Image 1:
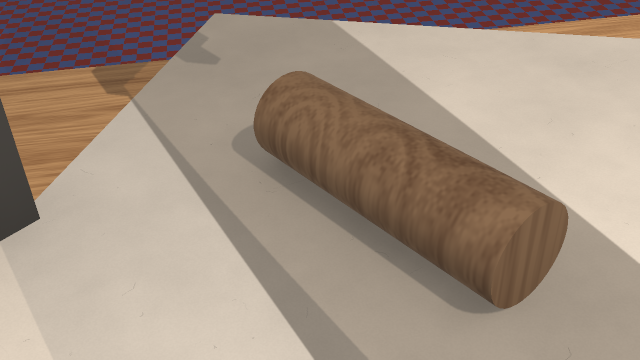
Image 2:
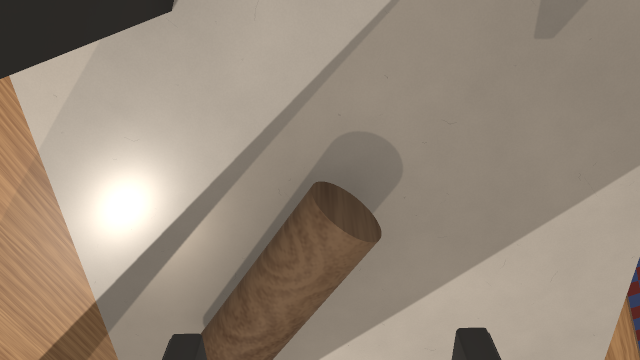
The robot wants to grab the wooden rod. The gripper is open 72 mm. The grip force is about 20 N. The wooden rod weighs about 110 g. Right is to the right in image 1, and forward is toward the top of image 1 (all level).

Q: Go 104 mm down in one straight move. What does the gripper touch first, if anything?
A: Nothing
